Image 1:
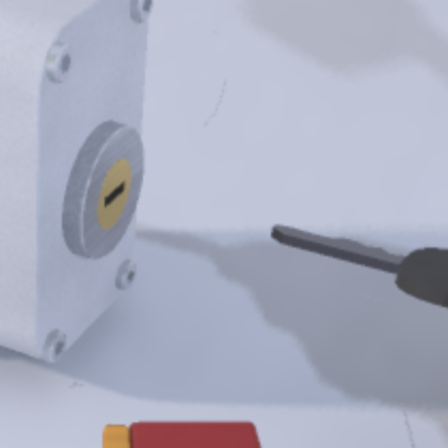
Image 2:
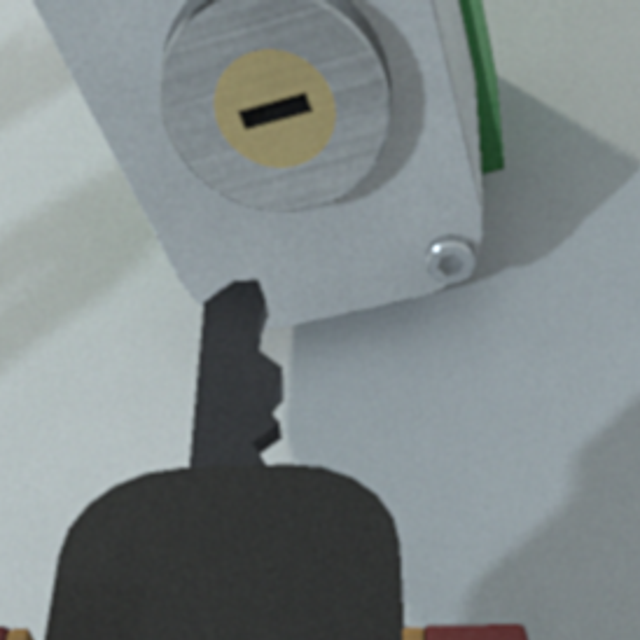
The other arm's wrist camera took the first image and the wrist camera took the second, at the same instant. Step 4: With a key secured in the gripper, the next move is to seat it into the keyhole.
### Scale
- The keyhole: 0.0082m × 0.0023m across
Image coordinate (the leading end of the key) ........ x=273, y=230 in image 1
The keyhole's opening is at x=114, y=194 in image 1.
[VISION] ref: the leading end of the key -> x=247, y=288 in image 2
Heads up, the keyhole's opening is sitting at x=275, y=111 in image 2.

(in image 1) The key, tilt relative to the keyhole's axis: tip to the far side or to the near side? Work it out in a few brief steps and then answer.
Tip at x=273, y=230
30 mm back along its center line: x=435, y=273
If it were straight, that would be at x=433, y=275
The difference has a component of 1.1 px to the far side
At about 1.0 px/mm, that's 1.1 / 1.0 = 1.1 mm
Its rear end leans asin(1.1 / 30) = 2° that way, so its tip points to the near side
=> near side
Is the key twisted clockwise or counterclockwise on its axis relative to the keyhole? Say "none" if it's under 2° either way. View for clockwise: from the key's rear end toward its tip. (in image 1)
clockwise
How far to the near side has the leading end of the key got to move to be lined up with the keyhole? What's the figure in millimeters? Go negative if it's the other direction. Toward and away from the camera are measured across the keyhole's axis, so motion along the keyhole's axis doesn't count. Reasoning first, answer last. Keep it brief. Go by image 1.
Image 1: tip at x=273, y=230, keyhole at x=114, y=194
Image 2: tip at x=247, y=288, keyhole at x=275, y=111
Let g be the gap along the axis, d the offset away from image 1's camera, and s the offset downward in image 1
s ≈ -1.5 mm
In image 1 it looks 29.8 mm out along the axis: 0.92 g + 0.39 d = 29.8
In image 2 it looks -0.8 mm across the axis (right is positive): 1.0 d - 0.07 s = -0.8
Solving: g = 32.8 mm, d = -0.9 mm
=> -0.9
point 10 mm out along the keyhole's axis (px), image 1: x=161, y=207
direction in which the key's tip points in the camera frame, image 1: [-0.88, -0.32, 0.35]
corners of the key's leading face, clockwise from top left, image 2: x=233, y=280, x=258, y=279, x=260, y=295, x=236, y=296
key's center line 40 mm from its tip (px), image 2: x=228, y=631
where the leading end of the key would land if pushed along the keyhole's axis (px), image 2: x=269, y=96
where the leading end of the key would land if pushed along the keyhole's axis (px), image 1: x=114, y=185
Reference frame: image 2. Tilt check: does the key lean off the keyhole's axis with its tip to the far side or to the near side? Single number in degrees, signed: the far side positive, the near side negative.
1
